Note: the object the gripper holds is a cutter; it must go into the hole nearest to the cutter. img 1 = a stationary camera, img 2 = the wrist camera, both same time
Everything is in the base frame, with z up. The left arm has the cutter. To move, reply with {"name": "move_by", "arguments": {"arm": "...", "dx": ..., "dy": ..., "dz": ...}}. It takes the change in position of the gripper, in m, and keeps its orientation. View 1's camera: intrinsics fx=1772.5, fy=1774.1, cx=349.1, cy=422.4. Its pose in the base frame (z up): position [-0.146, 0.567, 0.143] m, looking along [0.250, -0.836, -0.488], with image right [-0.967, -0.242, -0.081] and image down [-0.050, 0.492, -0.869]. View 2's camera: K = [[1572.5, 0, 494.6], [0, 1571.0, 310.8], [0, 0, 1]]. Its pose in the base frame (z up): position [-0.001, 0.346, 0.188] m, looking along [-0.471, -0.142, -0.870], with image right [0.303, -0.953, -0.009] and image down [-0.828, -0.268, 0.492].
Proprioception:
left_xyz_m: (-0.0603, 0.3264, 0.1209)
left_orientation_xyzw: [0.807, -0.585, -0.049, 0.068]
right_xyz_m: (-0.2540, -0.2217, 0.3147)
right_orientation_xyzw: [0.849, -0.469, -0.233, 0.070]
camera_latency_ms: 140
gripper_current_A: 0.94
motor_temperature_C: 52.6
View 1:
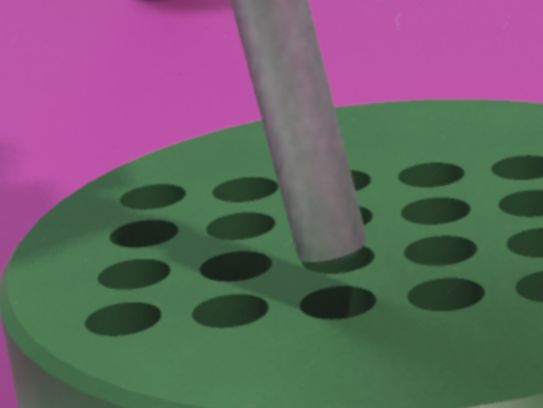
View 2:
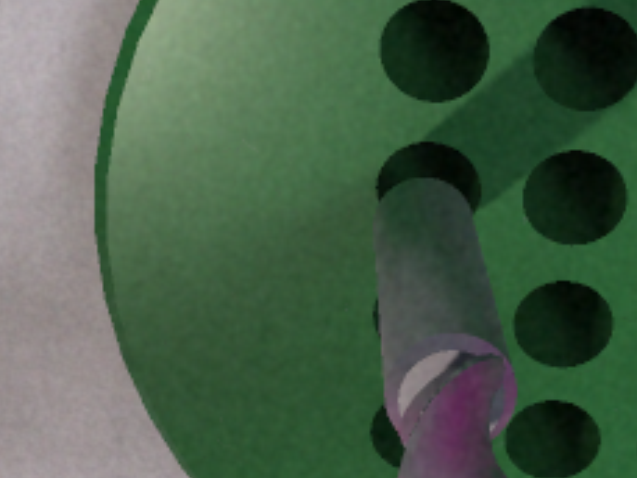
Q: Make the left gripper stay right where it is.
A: {"name": "move_by", "arguments": {"arm": "left", "dx": 0.0000, "dy": 0.0000, "dz": 0.0000}}
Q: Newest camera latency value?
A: 140 ms
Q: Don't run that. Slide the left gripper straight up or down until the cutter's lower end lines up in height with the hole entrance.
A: {"name": "move_by", "arguments": {"arm": "left", "dx": 0.0000, "dy": 0.0000, "dz": -0.0081}}
